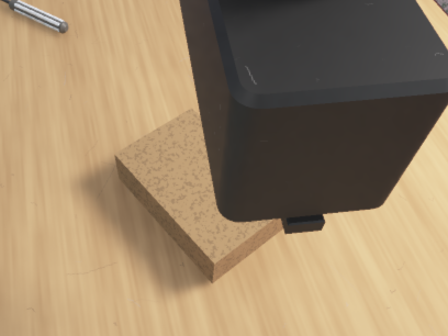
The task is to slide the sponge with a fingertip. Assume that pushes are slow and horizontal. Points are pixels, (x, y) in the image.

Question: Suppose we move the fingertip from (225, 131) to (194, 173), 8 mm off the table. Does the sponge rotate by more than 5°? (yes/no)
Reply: yes
